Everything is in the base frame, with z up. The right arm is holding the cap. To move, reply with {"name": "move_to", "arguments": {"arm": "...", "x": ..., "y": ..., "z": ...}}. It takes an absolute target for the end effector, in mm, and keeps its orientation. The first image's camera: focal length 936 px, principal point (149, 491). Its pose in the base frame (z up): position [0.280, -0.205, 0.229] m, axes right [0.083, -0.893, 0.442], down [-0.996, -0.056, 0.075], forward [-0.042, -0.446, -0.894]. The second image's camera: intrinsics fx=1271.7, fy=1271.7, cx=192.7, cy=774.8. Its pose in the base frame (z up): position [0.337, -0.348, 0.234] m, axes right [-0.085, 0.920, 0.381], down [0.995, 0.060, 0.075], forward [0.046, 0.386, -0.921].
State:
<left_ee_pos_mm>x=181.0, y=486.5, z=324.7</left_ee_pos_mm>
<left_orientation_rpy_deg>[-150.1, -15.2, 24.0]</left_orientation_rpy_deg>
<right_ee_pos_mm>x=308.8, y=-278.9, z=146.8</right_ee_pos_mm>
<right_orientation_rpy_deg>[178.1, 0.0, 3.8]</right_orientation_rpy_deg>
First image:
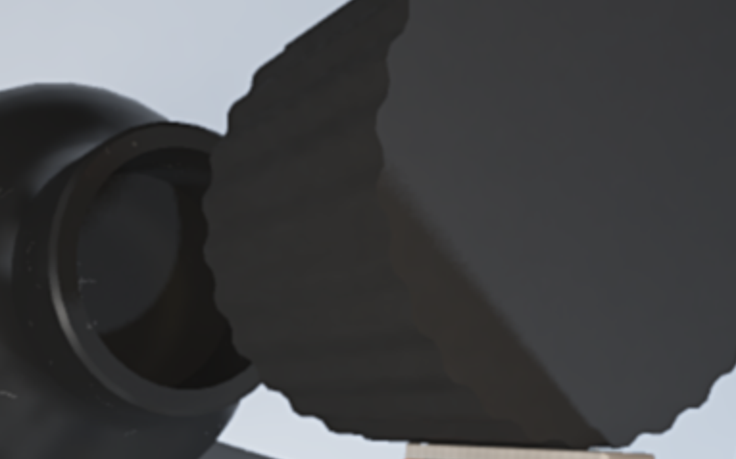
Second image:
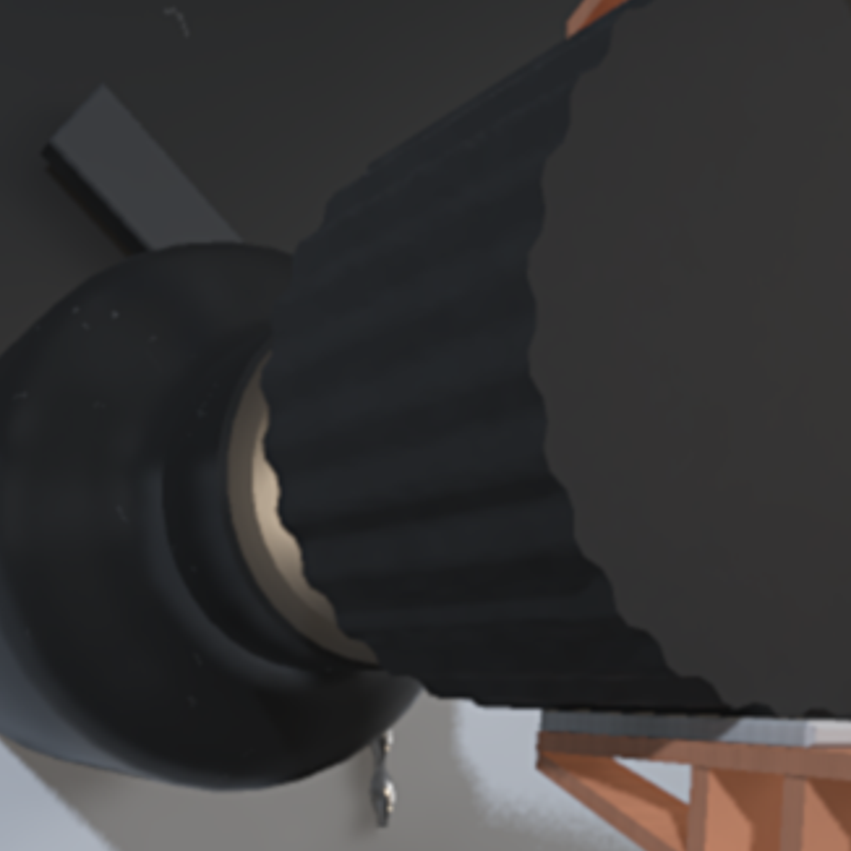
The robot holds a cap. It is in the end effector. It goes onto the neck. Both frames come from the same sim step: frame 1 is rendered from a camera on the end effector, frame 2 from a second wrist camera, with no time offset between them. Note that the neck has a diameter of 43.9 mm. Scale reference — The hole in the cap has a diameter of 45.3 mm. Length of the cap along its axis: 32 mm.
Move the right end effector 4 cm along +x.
{"name": "move_to", "arguments": {"arm": "right", "x": 348.8, "y": -278.9, "z": 146.8}}
